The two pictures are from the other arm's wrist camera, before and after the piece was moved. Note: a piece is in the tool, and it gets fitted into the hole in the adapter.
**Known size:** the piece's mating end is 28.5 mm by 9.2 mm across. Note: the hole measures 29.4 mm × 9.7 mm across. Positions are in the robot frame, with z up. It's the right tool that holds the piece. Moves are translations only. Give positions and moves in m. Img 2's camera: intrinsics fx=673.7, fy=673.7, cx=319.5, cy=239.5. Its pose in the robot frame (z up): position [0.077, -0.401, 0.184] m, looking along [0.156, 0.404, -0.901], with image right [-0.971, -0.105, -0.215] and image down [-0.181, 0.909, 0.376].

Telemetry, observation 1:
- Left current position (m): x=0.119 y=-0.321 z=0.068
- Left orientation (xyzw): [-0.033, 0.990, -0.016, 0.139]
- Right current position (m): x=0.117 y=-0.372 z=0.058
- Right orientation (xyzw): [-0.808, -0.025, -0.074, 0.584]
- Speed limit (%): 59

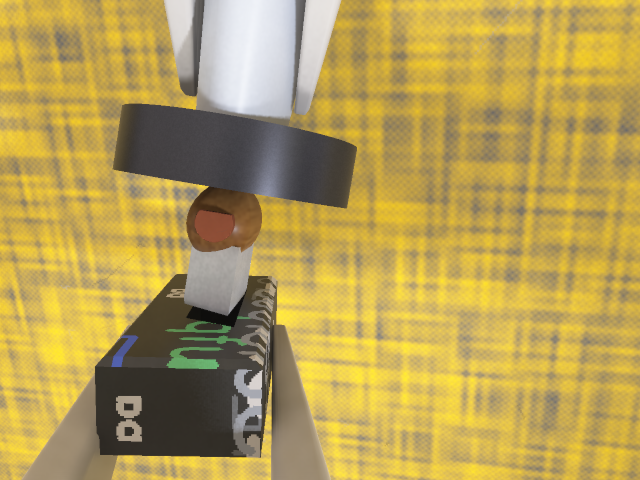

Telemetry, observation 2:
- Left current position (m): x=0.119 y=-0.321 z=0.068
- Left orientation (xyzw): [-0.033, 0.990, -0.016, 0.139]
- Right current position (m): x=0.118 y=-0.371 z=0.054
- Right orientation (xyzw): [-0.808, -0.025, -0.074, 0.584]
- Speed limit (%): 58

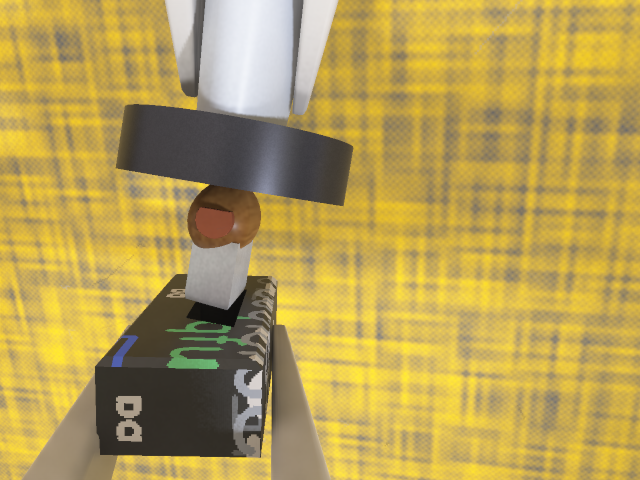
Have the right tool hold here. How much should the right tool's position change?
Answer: x=0.000 y=0.000 z=0.000
